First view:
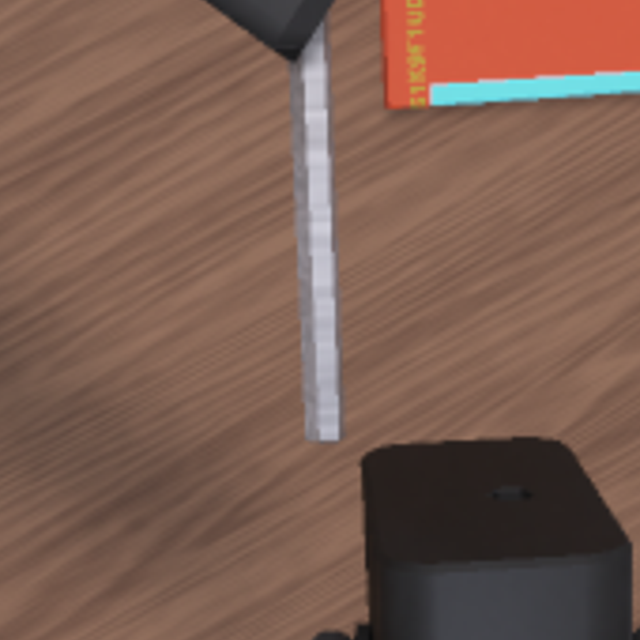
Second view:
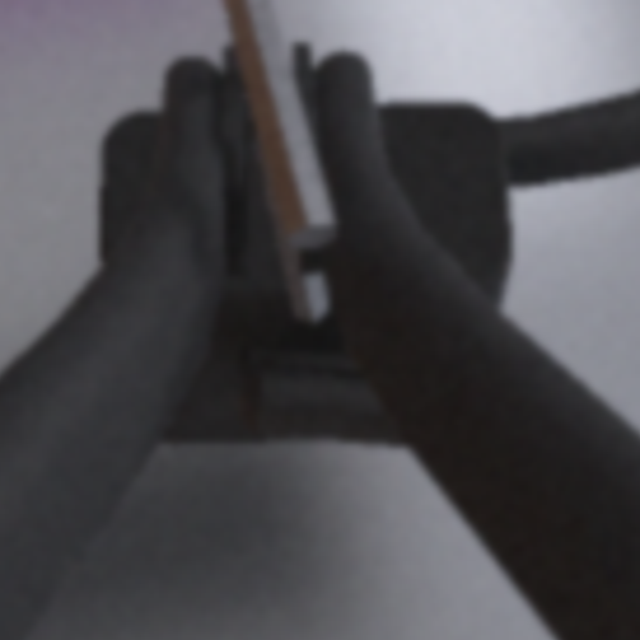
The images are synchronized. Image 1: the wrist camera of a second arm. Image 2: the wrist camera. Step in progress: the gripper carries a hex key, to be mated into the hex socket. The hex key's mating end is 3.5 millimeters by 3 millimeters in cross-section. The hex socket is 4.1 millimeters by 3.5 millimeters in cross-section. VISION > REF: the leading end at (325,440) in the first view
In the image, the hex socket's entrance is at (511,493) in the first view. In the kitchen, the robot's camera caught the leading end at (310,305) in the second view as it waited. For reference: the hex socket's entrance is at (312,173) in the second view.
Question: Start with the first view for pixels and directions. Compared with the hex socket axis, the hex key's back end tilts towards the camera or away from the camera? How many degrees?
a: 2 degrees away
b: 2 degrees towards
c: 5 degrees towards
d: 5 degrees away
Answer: d

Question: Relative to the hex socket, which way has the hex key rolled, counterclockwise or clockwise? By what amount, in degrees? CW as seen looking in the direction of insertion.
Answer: Unclear from this view: probably between 15 degrees clockwise and 16 degrees counterclockwise. I'd look again from closer, or from another side.

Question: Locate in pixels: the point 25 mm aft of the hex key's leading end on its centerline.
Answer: (312,131)

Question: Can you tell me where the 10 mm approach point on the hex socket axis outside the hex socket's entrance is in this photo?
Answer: (509,379)

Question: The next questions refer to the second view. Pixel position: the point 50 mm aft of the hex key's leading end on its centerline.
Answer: (250,27)

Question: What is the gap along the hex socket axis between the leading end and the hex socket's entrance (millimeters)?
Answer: 5.4 mm

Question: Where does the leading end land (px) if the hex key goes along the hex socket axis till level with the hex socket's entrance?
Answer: (309,326)

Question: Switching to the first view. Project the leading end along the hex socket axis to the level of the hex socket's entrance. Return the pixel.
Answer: (329,501)
